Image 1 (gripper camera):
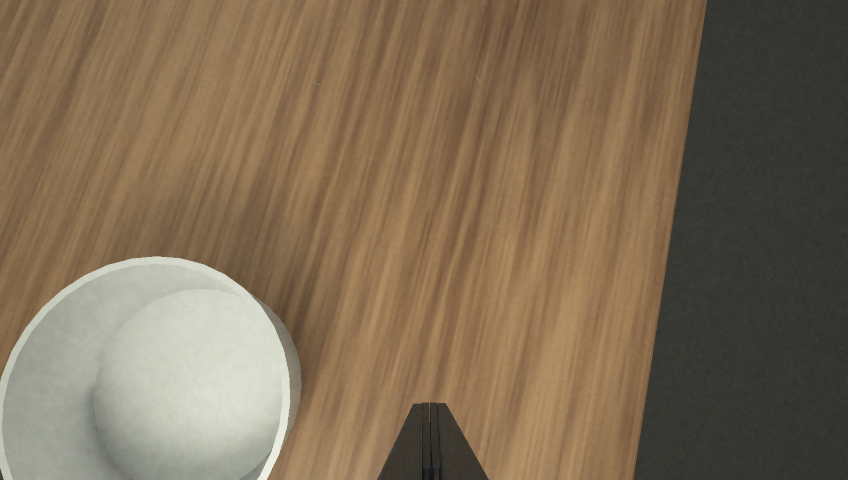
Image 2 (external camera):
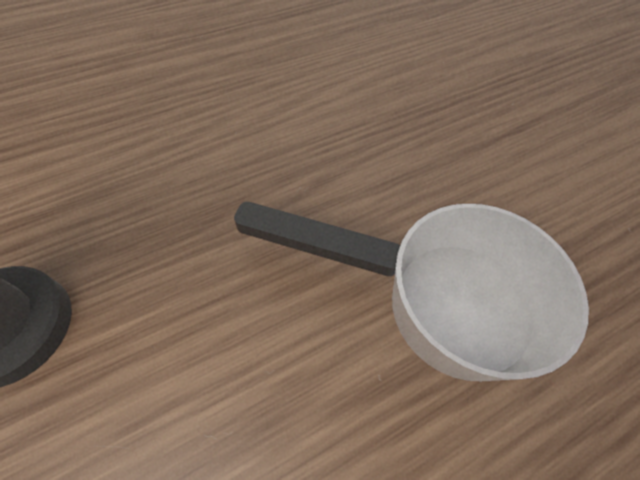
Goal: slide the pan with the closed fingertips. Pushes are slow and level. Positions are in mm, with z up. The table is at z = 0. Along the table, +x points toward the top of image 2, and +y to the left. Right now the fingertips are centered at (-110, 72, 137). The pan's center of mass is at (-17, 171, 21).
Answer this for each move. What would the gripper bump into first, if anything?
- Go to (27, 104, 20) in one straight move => The pan
